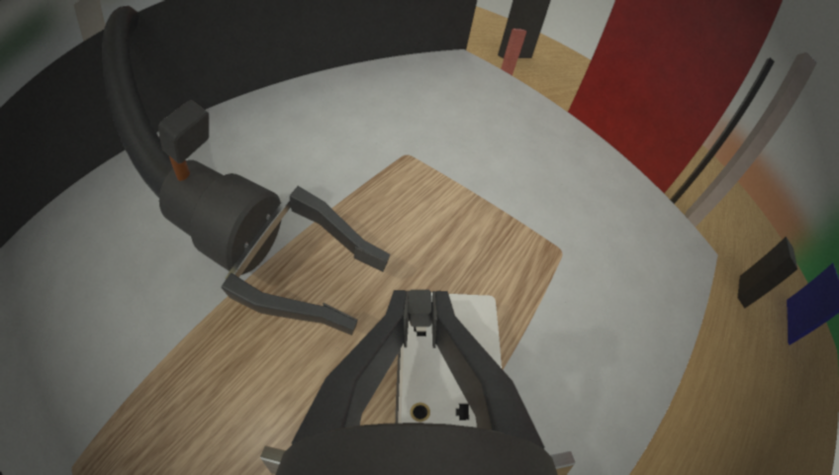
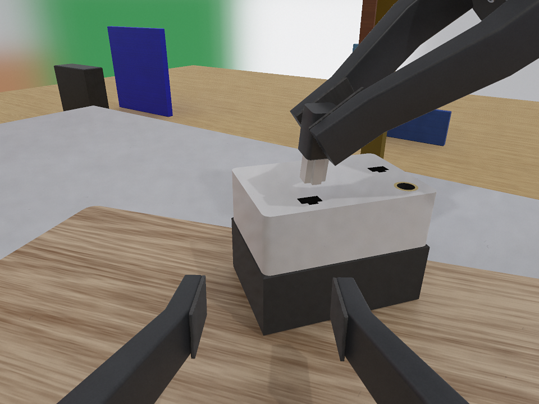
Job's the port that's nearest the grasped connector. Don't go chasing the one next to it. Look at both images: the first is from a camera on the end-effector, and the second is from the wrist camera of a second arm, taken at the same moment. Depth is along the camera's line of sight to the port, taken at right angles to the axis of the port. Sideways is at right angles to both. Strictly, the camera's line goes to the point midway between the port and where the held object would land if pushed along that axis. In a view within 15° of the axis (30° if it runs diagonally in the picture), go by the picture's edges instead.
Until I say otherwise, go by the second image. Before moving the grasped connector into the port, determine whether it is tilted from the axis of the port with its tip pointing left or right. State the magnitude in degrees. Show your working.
Tip at [312, 179]
30 mm back along its center line: [320, 125]
If it were straight, that would be at [315, 122]
The difference has a component of 5.2 px right
At about 2.1 px/mm, that's 5.2 / 2.1 = 2.5 mm
Its top leans asin(2.5 / 30) = 5° that way, so its tip points left
Final answer: Left, 5°
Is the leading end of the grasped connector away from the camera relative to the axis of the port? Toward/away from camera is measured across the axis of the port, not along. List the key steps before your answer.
The second image: tip at [312, 179], port at [309, 199]
The first image: tip at [421, 322], port at [421, 328]
Let g be the gap along the axis, d the offset away from the second image's camera, and s the offset to the right in the second image
s ≈ 0.7 mm
In the second image it looks 10.5 mm out along the axis: 0.91 g + 0.42 d = 10.5
In the first image it looks -1.5 mm across the axis (right is positive): 1.0 d - 0.08 s = -1.5
Solving: g = 12.2 mm, d = -1.4 mm
Final answer: No
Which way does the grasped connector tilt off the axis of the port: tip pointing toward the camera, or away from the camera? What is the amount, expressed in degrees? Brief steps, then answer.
If it were straight, the grasped connector would be seen about 68° from end-on
It's seen about 60° from end-on
Its top leans 68 - 60 = 8° toward the camera, so its tip points away from the camera
Final answer: Away, 8°
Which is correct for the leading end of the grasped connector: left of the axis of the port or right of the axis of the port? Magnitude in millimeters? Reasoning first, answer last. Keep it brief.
Tip at [312, 179], port at [309, 199]
Gap along the axis ≈ 12.3 mm
Pushed straight in, it lands at [311, 201]
Its miss has a component of 1.4 px right
Scale that way ≈ 1.89 px/mm
Offset = 1.4 / 1.89 = 0.7 mm
Final answer: Right, 0.7 mm
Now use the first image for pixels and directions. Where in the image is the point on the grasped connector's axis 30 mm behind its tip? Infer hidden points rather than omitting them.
[420, 306]
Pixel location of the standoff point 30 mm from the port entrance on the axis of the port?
[427, 313]
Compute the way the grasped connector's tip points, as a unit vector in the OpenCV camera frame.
[0.03, 0.58, 0.82]
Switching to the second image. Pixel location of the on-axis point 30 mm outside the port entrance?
[312, 145]
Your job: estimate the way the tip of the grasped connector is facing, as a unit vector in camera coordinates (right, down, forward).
[-0.07, 0.83, 0.55]
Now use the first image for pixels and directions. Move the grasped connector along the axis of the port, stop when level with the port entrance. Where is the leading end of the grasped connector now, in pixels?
[419, 328]
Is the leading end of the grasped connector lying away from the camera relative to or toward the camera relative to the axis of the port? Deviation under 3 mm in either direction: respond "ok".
ok
